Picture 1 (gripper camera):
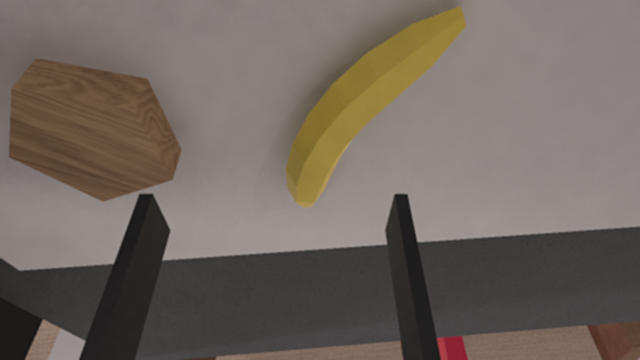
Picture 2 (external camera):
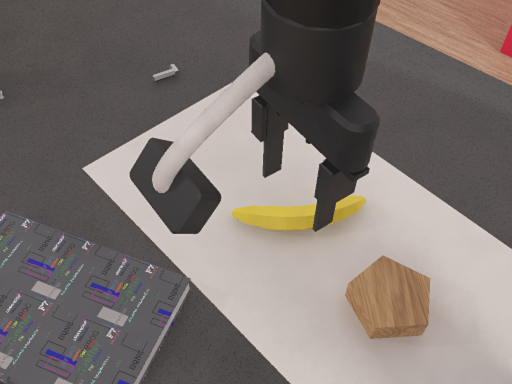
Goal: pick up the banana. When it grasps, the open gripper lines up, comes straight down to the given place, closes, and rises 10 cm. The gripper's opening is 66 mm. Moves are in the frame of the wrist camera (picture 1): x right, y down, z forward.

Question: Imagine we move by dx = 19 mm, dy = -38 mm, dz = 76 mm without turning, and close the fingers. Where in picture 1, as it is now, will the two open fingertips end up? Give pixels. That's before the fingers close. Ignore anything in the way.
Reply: (264, 119) and (400, 119)

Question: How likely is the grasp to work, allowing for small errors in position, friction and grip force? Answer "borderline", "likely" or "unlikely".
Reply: likely

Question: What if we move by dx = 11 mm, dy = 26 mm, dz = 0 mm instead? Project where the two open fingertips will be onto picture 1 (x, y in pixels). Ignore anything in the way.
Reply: (201, 300) and (427, 299)

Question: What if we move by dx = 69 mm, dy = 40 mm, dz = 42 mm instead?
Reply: (377, 302) and (541, 301)

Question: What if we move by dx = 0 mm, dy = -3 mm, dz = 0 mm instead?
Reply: (163, 202) and (389, 202)

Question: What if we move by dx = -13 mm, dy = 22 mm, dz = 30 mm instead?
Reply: (160, 263) and (340, 262)

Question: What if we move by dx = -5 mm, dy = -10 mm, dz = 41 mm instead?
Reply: (190, 178) and (357, 178)
